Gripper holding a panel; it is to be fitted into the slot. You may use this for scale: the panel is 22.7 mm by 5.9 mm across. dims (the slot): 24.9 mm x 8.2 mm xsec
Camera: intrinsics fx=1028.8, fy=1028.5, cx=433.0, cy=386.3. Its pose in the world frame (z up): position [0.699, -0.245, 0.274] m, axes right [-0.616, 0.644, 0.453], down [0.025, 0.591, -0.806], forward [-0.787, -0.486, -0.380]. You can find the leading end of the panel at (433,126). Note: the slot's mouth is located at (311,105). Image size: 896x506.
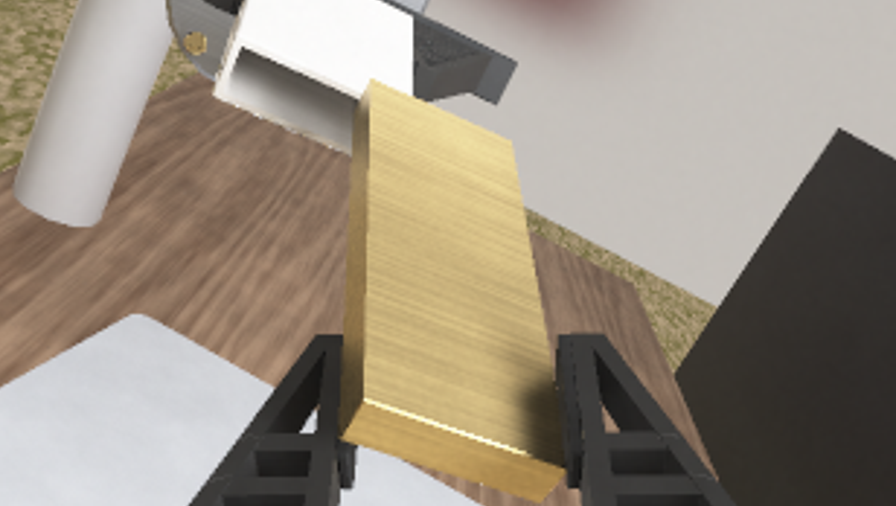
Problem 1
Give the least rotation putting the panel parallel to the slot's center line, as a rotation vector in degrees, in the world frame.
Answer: [-2, 1, -1]
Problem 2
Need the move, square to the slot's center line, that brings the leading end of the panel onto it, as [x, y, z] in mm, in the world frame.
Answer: [11.4, -11.7, -7.8]
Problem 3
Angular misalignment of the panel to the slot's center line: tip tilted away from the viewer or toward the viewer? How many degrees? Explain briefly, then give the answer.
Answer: If it were straight, the panel would be seen about 29° from end-on
It's seen about 28° from end-on
Its rear end leans 29 - 28 = 1° toward the viewer, so its tip points away from the viewer
Answer: away, 1 deg
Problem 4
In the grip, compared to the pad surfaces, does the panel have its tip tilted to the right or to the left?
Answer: left
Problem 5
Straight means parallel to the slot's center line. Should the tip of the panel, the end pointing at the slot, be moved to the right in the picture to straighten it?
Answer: Yes
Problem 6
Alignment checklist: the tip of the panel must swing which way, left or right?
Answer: right
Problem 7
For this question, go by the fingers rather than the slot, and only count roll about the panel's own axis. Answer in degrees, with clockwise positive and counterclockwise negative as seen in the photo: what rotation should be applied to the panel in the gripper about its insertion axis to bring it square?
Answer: -28°
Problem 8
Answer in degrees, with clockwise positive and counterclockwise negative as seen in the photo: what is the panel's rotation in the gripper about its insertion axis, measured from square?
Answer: +28°
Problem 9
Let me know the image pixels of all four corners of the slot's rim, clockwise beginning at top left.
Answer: (241,45), (399,117), (376,160), (222,92)
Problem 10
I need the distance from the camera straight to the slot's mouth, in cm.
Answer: 15.9 cm
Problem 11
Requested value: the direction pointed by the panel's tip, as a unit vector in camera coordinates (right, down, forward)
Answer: [-0.03, -0.68, 0.74]
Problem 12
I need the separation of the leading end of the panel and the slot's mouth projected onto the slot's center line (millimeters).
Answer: 5.2 mm
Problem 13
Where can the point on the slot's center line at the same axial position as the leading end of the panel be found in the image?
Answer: (308,123)
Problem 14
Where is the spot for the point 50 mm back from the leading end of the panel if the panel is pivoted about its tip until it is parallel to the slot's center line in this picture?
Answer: (434,356)
